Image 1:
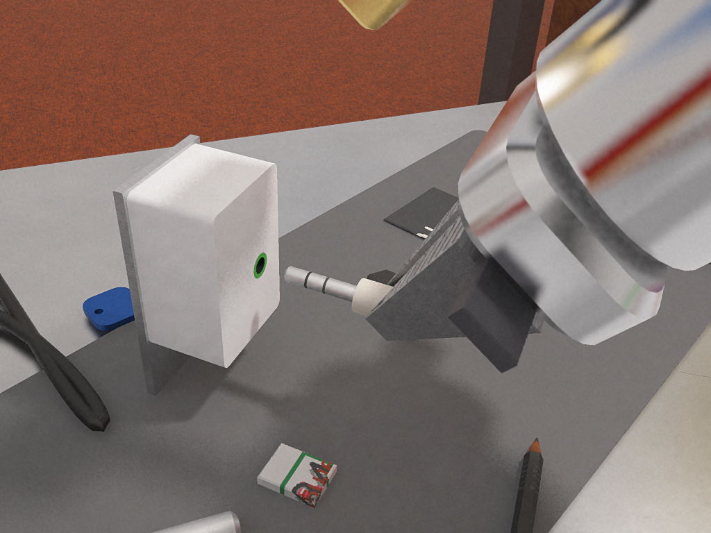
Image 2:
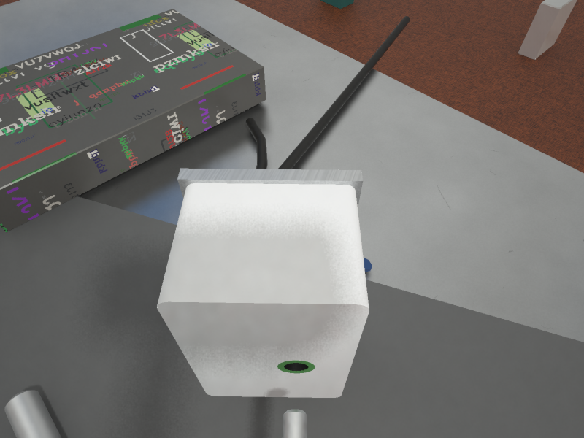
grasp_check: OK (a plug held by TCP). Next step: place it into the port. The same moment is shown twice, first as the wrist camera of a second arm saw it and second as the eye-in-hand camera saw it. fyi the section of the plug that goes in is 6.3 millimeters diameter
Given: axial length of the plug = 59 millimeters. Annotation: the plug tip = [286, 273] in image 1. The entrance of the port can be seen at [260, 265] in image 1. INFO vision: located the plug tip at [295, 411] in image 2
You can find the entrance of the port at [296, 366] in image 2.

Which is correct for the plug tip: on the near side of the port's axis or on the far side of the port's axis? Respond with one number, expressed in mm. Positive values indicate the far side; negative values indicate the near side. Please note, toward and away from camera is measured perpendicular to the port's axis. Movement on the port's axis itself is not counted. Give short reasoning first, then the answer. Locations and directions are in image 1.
Image 1: tip at [286, 273], port at [260, 265]
Image 2: tip at [295, 411], port at [296, 366]
Let g be the gap along the axis, d the offset away from image 1's camera, and s the offset downward in image 1
s ≈ 0.0 mm
In image 1 it looks 10.5 mm out along the axis: 0.91 g + 0.4 d = 10.5
In image 2 it looks -0.2 mm across the axis (right is positive): 0.76 d - 0.65 s = -0.2
Solving: g = 11.7 mm, d = -0.3 mm
So: -0.3
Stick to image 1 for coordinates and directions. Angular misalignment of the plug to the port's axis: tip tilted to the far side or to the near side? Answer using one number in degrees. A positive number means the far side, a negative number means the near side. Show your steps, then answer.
Tip at [286, 273]
30 mm back along its center line: [358, 295]
If it were straight, that would be at [359, 294]
The difference has a component of 0.1 px to the near side
At about 0.74 px/mm, that's 0.1 / 0.74 = 0.1 mm
Its rear end leans asin(0.1 / 30) = 0° that way
So: 0
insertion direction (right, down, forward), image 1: [-0.92, -0.26, 0.29]
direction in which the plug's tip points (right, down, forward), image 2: [0.02, -0.78, 0.63]
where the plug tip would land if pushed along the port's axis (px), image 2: [295, 366]
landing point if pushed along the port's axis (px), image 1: [260, 265]
